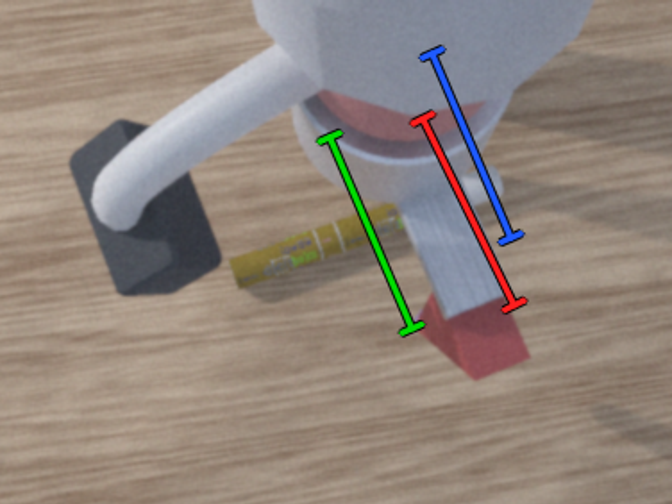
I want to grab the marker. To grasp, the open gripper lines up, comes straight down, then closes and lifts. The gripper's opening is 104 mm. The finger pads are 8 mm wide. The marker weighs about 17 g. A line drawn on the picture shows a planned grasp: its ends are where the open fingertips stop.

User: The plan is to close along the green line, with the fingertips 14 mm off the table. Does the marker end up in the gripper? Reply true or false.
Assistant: false
